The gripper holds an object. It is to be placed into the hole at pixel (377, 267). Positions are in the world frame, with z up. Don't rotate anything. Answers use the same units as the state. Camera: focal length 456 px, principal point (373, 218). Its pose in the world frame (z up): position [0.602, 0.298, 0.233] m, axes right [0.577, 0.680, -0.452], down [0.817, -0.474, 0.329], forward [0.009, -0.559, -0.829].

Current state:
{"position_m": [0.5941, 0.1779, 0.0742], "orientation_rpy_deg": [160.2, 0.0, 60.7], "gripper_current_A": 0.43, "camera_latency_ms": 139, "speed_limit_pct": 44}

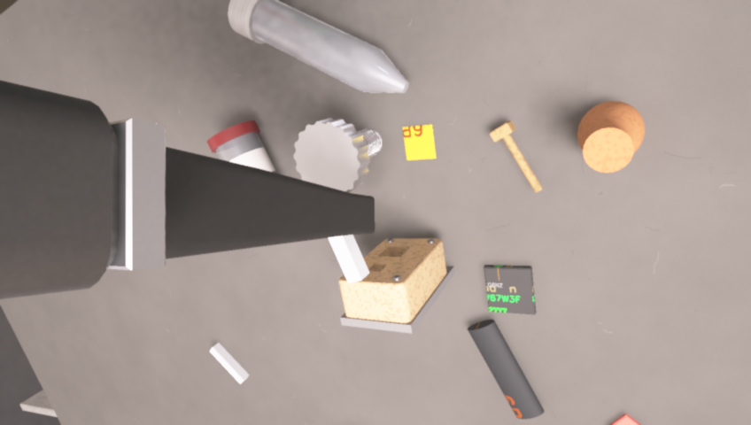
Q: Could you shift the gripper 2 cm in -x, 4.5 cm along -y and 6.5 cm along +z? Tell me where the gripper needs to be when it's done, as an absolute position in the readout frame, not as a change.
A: [0.5741, 0.1329, 0.1392]

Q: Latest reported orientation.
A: [160.2, 0.0, 60.7]
